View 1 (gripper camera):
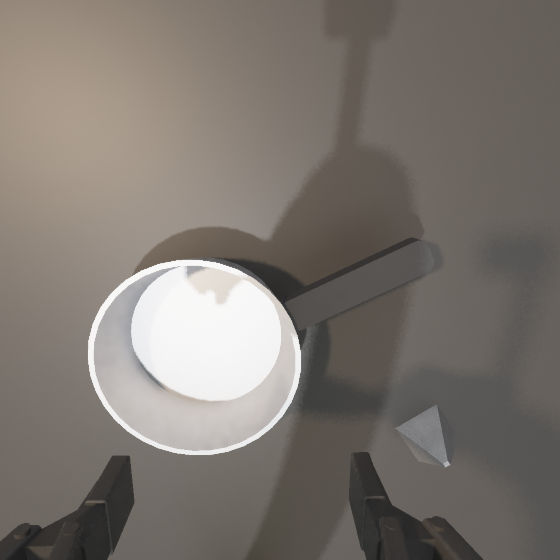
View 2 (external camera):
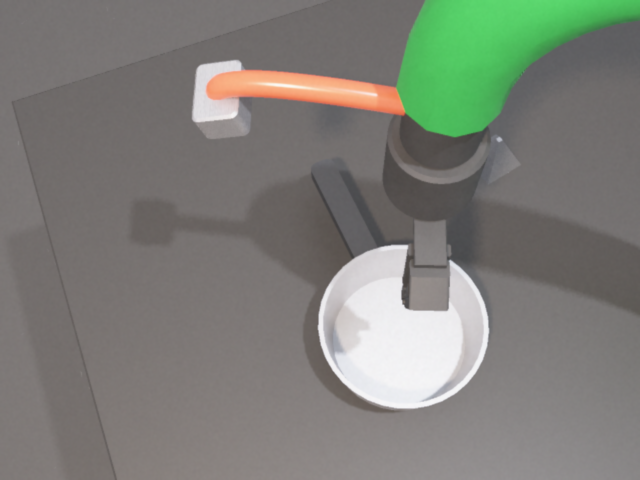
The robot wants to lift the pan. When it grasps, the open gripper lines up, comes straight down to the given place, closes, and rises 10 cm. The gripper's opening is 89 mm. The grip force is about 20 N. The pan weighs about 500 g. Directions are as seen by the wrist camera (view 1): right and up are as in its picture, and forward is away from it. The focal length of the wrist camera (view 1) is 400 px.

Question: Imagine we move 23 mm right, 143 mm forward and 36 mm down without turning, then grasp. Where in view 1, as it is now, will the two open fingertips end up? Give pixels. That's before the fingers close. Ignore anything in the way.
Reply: (231, 433) and (347, 432)

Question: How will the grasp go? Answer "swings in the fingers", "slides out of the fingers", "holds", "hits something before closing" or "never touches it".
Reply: hits something before closing
